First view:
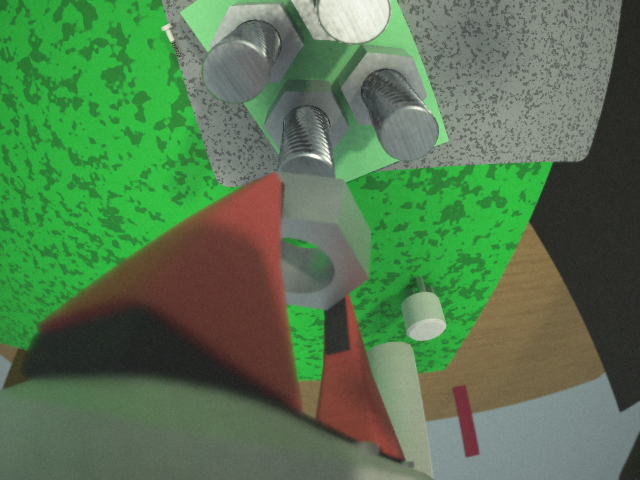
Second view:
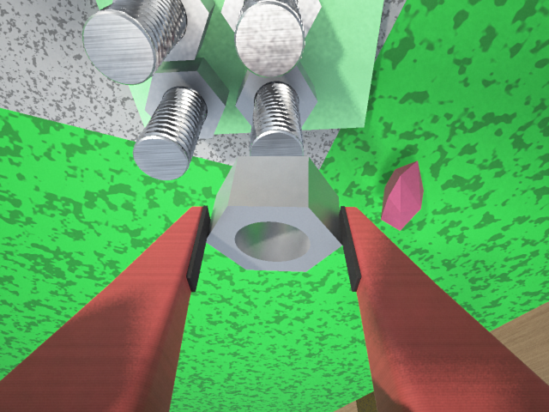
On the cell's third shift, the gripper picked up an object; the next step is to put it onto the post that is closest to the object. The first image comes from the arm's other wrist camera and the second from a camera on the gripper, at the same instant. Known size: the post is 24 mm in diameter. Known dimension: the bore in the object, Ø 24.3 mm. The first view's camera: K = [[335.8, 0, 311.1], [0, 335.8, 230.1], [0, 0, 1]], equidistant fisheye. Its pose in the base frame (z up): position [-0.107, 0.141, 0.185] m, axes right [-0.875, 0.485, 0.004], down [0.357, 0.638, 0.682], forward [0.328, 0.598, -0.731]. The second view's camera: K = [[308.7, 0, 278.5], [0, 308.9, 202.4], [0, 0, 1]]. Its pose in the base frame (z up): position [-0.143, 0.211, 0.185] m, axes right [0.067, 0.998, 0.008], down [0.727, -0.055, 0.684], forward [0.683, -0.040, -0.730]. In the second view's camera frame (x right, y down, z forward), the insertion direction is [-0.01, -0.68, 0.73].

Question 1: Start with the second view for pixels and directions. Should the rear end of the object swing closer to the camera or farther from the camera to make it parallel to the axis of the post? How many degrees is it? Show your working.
If it were straight, the object would be seen about 42° from end-on
It's seen about 50° from end-on
Its rear end leans 50 - 42 = 8° farther from the camera, so its leading end points closer to the camera
Final answer: 8° closer

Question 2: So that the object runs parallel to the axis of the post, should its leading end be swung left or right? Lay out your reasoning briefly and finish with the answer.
Leading end at (276, 195)
20 mm back along its center line: (272, 242)
If it were straight, that would be at (276, 237)
The difference has a component of 4.5 px left
At about 3.14 px/mm, that's 4.5 / 3.14 = 1.4 mm
Its rear end leans asin(1.4 / 20) = 4° that way, so its leading end points right
Final answer: Left

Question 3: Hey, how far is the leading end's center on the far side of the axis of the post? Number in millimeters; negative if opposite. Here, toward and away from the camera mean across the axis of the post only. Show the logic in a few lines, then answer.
The second view: leading end at (276, 195), post at (276, 155)
The first view: leading end at (305, 222), post at (305, 179)
Let g be the gap along the axis, d the offset away from the second view's camera, and s the offset to the right in the second view
s ≈ -0.1 mm
In the second view it looks 14.3 mm out along the axis: 0.56 g + 0.83 d = 14.3
In the first view it looks 0.1 mm across the axis (right is positive): -0.89 d + 0.45 s = 0.1
Solving: g = 25.8 mm, d = -0.2 mm
Final answer: -0.2
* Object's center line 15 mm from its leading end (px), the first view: (296, 254)
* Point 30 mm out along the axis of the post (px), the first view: (304, 232)
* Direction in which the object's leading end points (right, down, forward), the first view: [0.15, -0.67, 0.73]
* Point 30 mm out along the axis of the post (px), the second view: (276, 204)
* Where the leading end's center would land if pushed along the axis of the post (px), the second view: (276, 155)
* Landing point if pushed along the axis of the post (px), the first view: (305, 179)
